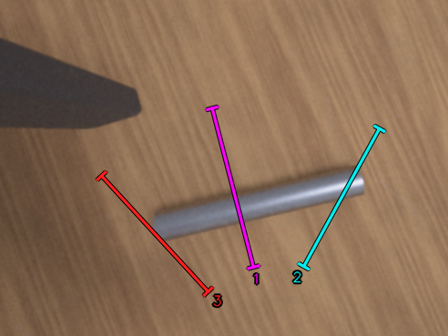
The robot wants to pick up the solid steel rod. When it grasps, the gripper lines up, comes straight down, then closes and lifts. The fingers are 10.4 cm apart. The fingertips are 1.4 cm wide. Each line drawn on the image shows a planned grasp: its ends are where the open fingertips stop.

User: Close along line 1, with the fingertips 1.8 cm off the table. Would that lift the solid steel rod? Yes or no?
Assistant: No
